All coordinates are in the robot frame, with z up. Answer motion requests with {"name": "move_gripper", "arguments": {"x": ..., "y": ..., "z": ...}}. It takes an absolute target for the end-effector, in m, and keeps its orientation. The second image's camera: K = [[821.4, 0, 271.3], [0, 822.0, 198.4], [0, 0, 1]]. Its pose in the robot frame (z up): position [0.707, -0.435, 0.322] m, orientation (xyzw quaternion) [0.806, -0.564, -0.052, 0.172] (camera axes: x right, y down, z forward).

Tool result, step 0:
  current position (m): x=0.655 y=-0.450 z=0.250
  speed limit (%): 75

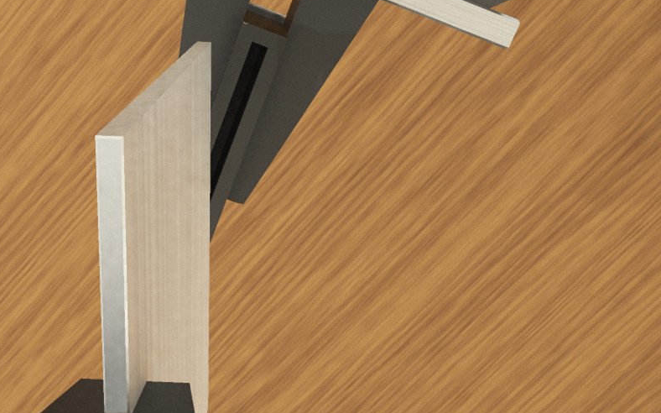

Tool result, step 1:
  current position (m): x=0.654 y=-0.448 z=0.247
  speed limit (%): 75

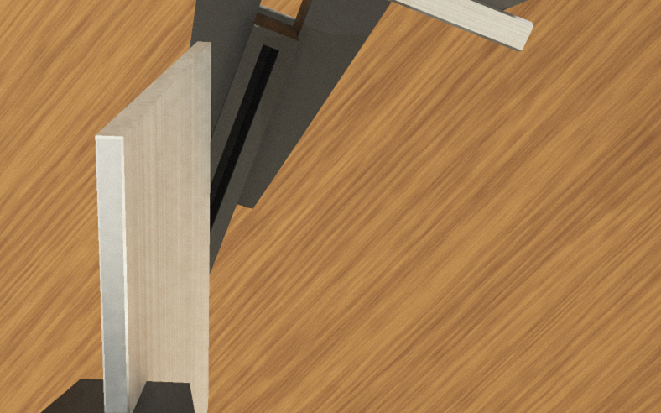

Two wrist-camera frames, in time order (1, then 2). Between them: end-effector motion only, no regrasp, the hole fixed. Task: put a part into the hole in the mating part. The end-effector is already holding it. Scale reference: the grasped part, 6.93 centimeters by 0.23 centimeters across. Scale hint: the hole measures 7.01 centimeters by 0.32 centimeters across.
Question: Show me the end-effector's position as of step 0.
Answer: x=0.655 y=-0.450 z=0.250
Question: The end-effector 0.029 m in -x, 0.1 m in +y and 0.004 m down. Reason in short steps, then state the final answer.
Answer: Now at x=0.654 y=-0.448 z=0.247
Move by x=-0.029 y=0.100 z=-0.004
x: 0.654 - 0.029 = 0.625
y: -0.448 + 0.100 = -0.348
z: 0.247 - 0.004 = 0.243
=> {"name": "move_gripper", "arguments": {"x": 0.625, "y": -0.348, "z": 0.243}}
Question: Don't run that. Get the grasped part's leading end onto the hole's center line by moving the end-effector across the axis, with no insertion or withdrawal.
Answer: {"name": "move_gripper", "arguments": {"x": 0.654, "y": -0.448, "z": 0.247}}
